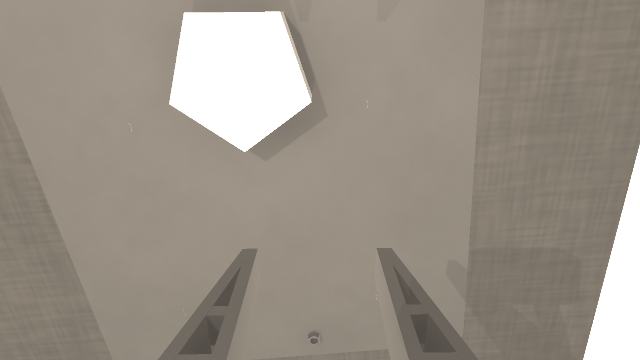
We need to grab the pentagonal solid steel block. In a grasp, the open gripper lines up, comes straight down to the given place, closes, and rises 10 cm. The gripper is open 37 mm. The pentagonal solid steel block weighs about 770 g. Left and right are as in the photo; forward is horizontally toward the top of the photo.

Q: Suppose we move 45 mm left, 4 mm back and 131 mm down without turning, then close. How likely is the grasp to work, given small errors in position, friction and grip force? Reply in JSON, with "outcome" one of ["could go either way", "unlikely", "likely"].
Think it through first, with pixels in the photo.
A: Open fingertips: [215, 145] and [274, 145]
Their height above the table: 14 mm
Way in: clear.
The fingers overlap it by 8 mm from their tips.
They meet a corner or a slope.
That's too steep for friction to hold.
Answer: {"outcome": "unlikely"}
